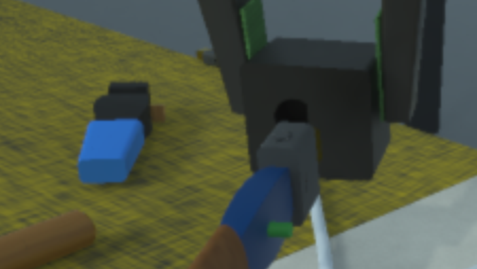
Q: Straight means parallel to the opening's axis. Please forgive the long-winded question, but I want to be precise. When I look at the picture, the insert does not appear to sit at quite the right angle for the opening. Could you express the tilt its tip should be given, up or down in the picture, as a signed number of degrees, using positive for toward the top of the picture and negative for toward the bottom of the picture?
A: -3°

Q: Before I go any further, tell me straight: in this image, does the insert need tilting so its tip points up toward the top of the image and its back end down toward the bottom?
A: No

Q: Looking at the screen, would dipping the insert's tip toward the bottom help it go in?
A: Yes

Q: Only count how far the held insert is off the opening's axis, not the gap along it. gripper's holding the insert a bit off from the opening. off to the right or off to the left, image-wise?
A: to the right

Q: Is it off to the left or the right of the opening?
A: right

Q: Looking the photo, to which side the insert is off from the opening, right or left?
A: Right
